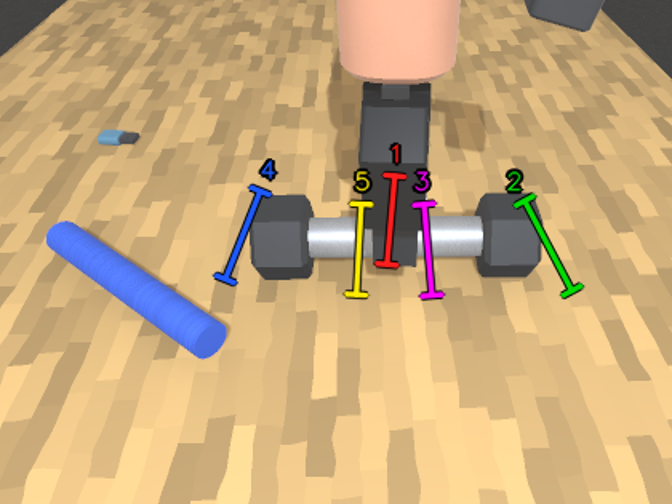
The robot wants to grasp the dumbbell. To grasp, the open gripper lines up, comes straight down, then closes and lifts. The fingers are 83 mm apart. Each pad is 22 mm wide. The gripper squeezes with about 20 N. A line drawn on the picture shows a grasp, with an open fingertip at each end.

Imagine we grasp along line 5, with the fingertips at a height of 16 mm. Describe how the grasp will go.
It's held firmly, and lifts cleanly.
